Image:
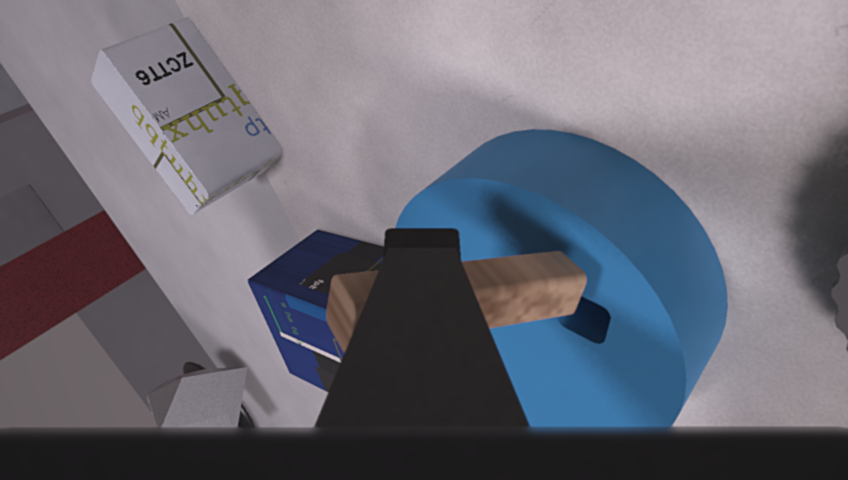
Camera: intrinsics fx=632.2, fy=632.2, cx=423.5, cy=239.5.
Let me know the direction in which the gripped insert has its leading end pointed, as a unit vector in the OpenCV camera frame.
[0.87, -0.07, 0.49]

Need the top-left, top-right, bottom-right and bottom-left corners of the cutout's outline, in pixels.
(562, 286), (612, 311), (603, 347), (555, 323)

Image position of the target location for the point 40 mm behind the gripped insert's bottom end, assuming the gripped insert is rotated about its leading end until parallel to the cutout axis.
(444, 422)

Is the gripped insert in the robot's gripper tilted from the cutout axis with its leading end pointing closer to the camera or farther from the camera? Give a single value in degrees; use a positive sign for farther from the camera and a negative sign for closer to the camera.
8.6

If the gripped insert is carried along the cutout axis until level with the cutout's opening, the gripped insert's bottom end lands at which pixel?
(576, 269)

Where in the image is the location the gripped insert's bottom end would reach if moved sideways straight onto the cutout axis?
(572, 330)

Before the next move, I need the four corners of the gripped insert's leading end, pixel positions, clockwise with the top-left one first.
(558, 247), (590, 276), (572, 318), (542, 288)

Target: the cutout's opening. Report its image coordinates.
(582, 317)

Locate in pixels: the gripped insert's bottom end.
(565, 282)

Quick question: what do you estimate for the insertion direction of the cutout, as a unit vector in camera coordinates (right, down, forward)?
[0.62, -0.52, 0.59]

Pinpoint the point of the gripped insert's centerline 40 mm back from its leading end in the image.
(383, 307)

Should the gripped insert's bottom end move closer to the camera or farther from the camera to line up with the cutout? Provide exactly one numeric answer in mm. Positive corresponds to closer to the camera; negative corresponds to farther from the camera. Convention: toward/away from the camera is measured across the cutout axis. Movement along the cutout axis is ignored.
-10

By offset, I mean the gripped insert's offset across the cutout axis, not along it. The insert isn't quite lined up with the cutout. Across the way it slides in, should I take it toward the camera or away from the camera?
away

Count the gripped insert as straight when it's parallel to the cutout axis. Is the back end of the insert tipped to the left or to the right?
left

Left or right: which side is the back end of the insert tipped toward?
Left
